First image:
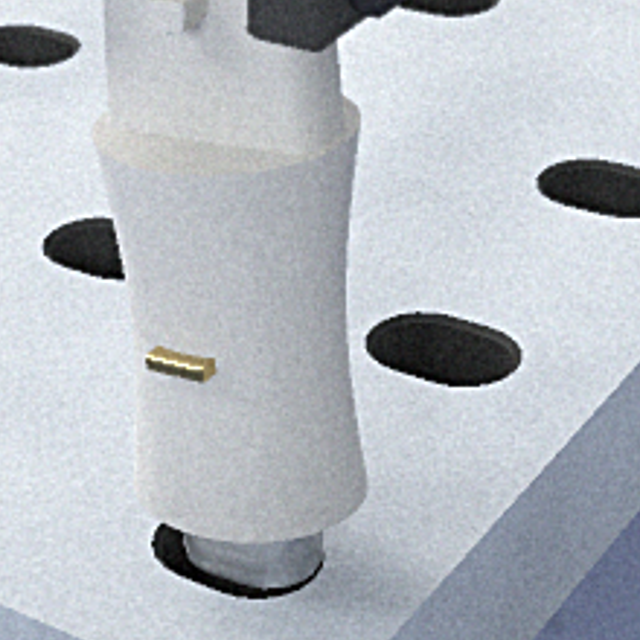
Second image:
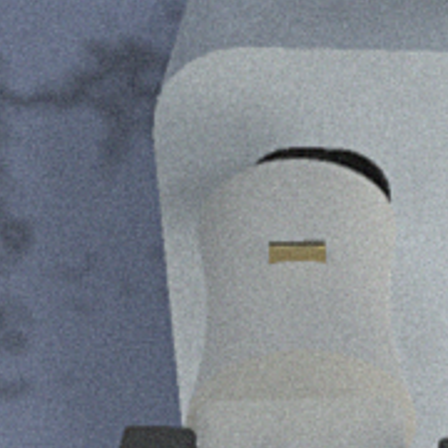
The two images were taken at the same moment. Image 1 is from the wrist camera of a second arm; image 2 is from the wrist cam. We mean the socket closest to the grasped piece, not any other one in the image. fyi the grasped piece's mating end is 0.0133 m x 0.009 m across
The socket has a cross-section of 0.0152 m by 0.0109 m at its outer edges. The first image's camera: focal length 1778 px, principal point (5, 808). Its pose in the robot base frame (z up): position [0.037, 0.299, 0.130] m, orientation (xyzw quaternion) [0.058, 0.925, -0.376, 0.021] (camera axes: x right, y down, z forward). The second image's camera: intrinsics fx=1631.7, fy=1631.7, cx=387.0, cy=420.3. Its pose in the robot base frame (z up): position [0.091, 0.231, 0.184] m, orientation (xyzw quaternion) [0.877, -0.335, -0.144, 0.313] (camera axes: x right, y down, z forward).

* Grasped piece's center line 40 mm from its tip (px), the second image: (301, 421)
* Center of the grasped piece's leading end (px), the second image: (296, 191)
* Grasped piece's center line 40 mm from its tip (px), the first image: (224, 131)
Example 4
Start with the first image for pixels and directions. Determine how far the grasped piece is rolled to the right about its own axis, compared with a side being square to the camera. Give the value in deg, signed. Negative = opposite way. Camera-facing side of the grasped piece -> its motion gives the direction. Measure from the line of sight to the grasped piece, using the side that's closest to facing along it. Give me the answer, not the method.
-35
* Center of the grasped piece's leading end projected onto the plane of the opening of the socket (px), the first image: (254, 562)
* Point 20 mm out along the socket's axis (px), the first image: (239, 363)
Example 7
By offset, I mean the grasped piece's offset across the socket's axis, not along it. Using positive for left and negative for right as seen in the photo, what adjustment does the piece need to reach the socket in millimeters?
+1.6 mm
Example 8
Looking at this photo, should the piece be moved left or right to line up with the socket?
It should be moved left.
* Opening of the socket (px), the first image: (237, 548)
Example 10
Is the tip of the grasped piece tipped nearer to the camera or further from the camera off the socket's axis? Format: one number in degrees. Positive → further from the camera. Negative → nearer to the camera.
-4
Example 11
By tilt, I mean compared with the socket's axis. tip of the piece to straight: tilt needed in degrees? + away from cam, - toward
+4°
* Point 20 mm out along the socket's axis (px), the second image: (303, 297)
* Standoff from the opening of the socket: 0.8 mm
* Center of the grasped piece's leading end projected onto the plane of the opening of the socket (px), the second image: (296, 187)
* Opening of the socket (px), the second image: (318, 194)
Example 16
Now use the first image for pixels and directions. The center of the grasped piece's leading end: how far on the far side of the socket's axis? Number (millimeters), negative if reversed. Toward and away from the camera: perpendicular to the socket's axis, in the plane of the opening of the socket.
-2.0
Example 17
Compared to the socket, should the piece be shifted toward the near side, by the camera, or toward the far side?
Toward the far side, 2.0 mm.
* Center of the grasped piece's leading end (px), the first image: (254, 555)
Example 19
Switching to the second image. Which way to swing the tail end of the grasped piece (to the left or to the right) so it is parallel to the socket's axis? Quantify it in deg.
Left, 6°
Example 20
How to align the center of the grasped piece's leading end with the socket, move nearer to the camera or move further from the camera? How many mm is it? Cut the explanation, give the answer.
Further, 0.5 mm
